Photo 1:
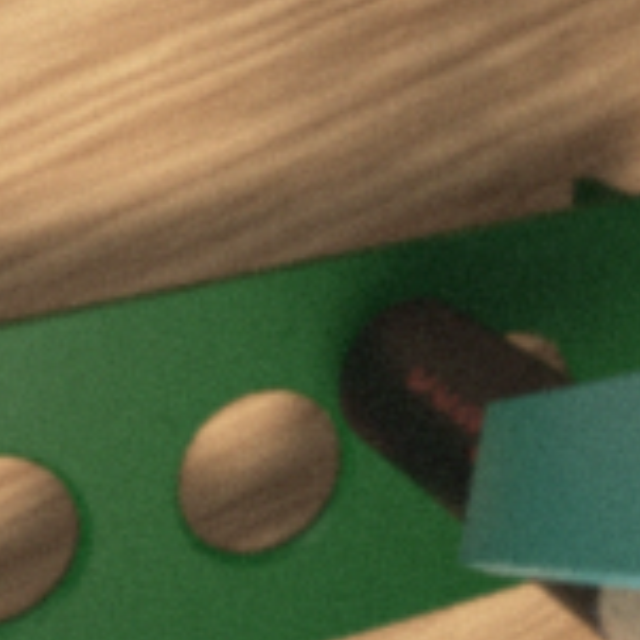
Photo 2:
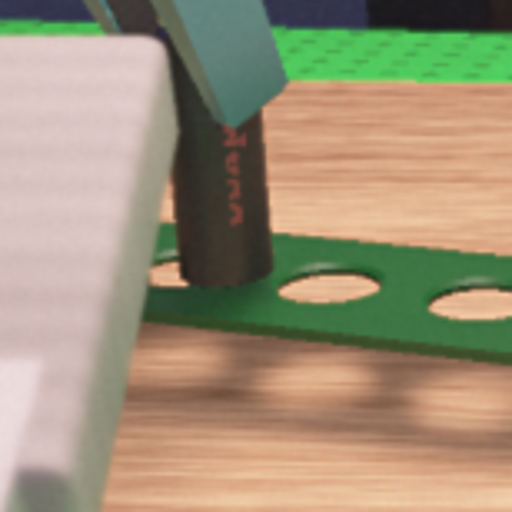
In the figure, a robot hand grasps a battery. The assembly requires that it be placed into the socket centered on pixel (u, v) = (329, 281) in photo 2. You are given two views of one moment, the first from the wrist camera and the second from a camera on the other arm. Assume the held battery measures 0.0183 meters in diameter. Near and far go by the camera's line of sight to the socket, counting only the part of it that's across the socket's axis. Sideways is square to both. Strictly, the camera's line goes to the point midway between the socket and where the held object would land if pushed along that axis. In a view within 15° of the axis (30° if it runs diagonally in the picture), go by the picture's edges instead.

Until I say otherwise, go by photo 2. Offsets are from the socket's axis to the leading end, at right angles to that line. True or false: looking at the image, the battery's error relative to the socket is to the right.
False
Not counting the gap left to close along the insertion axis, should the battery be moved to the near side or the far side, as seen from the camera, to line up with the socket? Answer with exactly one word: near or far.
far
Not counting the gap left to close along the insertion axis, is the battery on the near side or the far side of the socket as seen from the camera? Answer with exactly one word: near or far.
near
